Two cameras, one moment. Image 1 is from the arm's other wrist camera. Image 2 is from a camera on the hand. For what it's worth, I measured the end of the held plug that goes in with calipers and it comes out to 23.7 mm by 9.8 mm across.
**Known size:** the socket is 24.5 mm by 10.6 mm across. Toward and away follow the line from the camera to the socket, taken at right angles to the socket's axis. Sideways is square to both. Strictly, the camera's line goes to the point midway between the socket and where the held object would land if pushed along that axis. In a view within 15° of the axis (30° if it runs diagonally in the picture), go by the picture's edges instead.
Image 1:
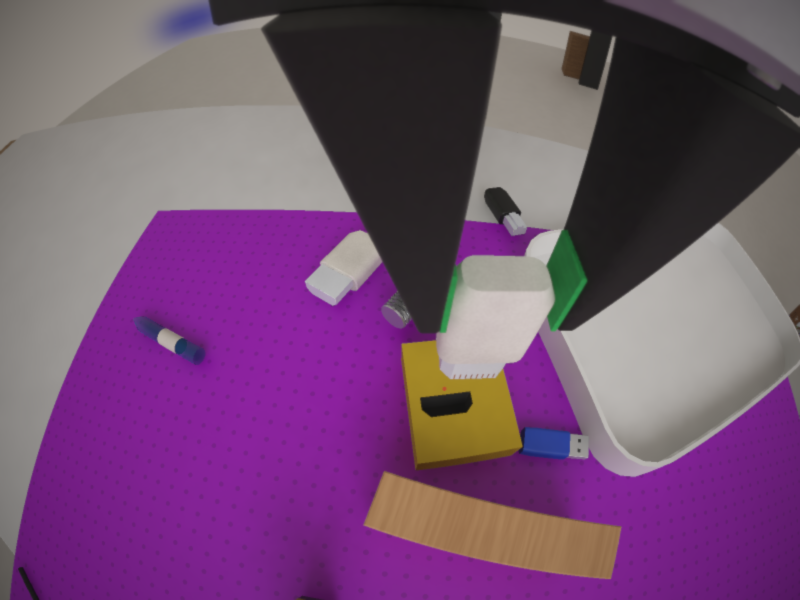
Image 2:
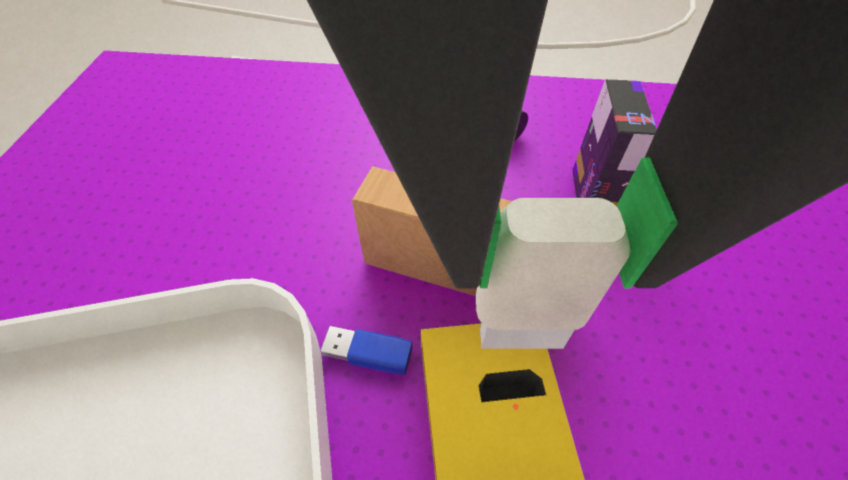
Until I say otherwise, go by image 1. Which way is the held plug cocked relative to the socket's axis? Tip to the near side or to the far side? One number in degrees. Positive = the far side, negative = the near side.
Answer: 0
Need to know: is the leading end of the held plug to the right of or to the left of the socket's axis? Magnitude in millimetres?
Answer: 3.8 mm right
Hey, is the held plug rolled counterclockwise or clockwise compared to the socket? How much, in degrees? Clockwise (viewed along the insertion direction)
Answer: 6° clockwise
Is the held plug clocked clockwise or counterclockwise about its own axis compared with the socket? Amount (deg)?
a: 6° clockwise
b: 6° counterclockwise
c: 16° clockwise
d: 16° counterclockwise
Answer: a
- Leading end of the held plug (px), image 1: (471, 366)
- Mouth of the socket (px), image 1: (447, 404)
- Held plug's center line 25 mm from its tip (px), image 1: (485, 331)
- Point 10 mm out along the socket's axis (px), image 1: (450, 397)
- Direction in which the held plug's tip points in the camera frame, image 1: [0.00, 0.59, 0.81]
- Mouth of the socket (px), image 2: (510, 384)
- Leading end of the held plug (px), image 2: (520, 333)
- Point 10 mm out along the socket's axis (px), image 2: (515, 375)
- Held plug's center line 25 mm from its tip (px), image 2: (537, 290)
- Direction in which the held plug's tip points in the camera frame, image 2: [0.00, 0.59, 0.81]
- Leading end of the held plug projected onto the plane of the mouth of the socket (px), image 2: (500, 382)
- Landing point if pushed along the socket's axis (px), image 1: (455, 406)
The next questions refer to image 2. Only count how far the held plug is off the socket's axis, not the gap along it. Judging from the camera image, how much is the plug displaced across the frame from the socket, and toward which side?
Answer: 3.7 mm toward the left
